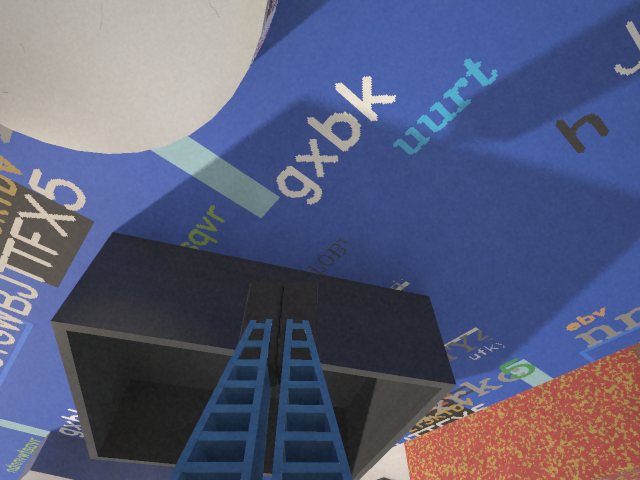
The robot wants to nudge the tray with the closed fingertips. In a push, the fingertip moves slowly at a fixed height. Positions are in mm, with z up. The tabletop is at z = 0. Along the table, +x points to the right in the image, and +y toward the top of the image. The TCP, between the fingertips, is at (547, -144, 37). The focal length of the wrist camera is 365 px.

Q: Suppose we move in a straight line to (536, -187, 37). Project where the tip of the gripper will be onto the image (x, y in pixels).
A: (262, 364)

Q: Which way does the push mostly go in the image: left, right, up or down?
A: down

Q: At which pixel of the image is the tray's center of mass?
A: (256, 367)

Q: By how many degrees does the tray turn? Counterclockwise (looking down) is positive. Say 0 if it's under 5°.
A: 0

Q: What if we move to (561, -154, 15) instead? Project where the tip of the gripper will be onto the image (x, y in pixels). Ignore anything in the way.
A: (323, 269)

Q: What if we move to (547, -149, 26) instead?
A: (286, 280)

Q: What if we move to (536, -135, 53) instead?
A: (238, 317)

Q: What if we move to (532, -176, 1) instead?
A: (261, 283)

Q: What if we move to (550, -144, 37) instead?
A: (290, 294)
